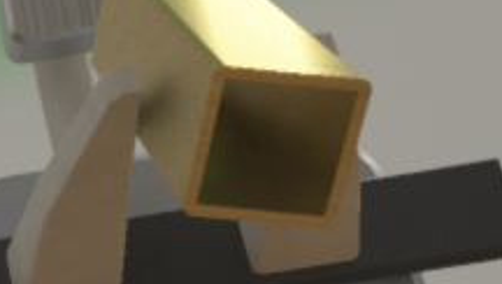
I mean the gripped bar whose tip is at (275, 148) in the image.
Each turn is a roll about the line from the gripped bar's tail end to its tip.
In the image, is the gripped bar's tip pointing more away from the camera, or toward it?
toward

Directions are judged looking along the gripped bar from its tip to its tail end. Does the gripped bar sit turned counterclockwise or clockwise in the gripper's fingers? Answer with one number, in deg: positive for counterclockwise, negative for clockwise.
-16.1

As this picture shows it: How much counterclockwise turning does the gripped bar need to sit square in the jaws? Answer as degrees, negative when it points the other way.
16.1

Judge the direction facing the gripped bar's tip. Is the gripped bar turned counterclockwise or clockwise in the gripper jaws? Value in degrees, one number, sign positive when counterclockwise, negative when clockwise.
-16.1

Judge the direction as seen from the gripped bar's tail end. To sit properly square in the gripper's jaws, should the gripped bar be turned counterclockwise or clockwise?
clockwise
